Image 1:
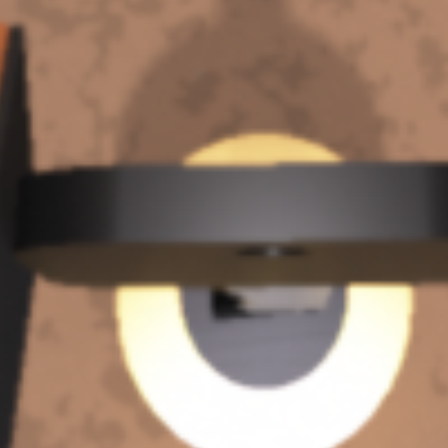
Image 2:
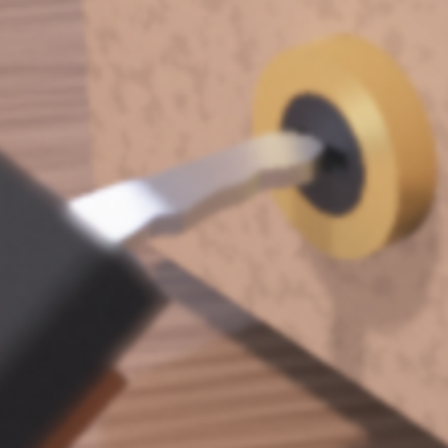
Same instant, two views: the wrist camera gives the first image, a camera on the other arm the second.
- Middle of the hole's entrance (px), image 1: [264, 291]
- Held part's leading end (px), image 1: [273, 292]
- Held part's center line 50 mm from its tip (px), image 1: [272, 217]
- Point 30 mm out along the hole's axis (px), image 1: [261, 243]
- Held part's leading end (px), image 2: [315, 151]
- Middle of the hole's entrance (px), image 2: [321, 154]
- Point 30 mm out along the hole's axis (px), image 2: [86, 247]
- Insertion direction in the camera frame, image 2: [0.84, -0.32, 0.43]
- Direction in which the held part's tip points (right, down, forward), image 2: [0.84, -0.31, 0.44]
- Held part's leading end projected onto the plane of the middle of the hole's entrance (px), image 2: [317, 150]
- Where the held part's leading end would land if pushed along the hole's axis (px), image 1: [273, 293]
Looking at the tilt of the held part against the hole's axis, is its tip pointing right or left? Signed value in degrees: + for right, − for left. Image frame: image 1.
0
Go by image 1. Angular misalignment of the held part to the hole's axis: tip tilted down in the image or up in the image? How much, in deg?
Up, 1°
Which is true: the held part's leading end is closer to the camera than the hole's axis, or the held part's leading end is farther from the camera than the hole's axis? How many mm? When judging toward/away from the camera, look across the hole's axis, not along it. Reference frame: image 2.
Farther, 0.5 mm
